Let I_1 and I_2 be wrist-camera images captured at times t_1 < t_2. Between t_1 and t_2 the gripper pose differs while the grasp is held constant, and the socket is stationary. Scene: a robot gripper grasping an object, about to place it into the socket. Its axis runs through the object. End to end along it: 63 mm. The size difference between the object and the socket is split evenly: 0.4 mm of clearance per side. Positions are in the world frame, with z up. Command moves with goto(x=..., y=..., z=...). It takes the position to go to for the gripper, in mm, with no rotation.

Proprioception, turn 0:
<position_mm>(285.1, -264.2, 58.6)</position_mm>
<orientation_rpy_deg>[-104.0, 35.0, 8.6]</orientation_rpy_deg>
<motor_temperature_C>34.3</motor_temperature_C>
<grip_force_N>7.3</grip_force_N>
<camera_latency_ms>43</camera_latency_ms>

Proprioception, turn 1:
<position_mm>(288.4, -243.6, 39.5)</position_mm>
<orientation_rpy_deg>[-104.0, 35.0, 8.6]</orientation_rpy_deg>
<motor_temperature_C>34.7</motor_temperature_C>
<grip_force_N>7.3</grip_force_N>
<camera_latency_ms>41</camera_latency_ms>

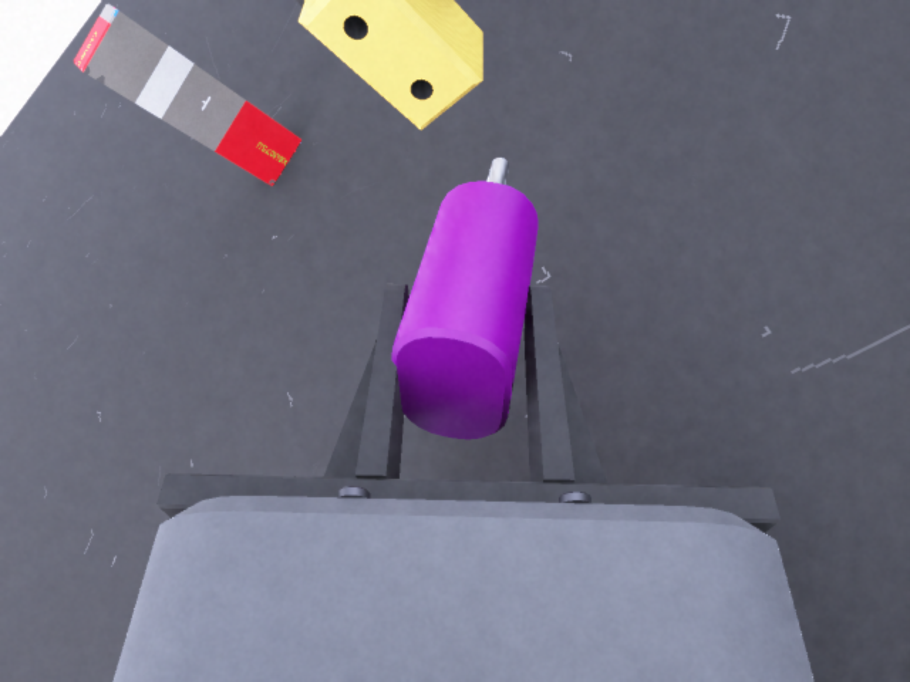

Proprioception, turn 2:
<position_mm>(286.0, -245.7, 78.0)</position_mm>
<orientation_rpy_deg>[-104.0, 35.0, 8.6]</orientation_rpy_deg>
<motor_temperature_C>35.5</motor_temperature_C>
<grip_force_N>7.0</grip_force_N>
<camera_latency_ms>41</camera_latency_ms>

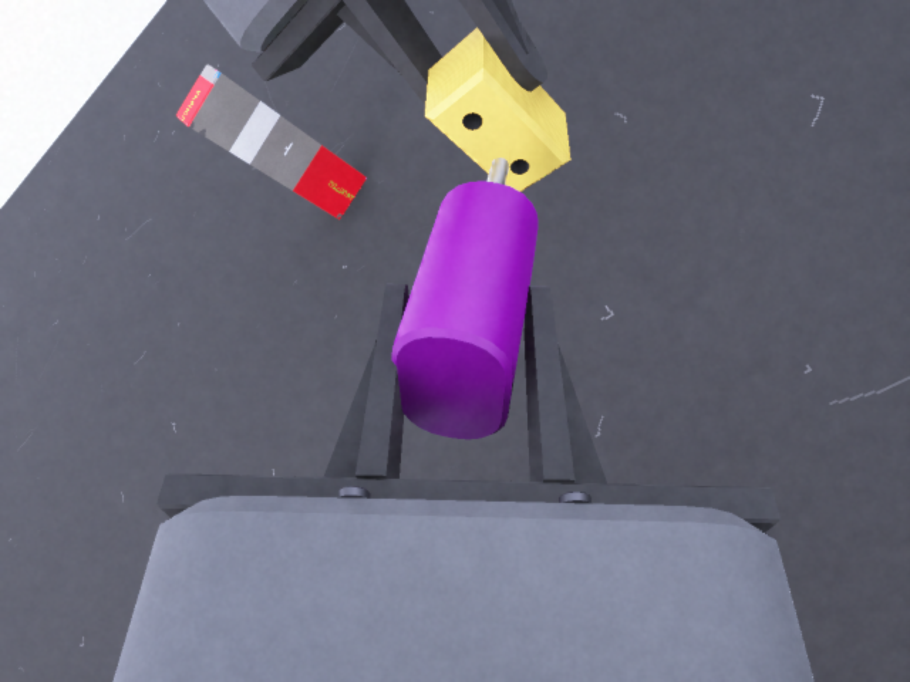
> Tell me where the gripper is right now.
(286.0, -245.7, 78.0)
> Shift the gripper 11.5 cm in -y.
goto(x=286.0, y=-360.7, z=78.0)
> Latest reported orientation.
[-104.0, 35.0, 8.6]
